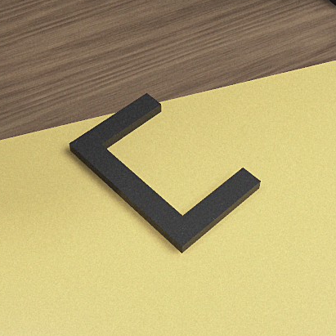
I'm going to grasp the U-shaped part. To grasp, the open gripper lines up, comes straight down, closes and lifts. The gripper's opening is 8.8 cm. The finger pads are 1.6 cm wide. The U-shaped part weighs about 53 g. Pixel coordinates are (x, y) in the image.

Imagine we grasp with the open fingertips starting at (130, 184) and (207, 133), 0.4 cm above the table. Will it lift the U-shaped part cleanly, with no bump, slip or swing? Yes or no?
No
